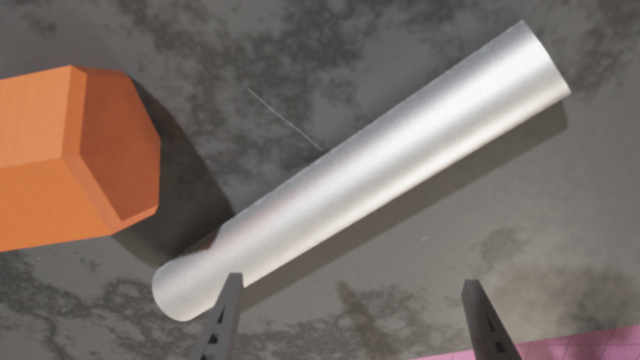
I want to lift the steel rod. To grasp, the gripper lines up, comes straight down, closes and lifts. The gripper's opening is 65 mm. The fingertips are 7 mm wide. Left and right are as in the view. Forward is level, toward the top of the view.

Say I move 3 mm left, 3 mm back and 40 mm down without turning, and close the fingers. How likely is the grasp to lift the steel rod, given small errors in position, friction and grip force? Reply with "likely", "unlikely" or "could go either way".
unlikely

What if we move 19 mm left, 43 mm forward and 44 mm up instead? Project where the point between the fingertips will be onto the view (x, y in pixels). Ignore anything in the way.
(261, 318)

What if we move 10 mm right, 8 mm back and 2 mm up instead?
(386, 306)
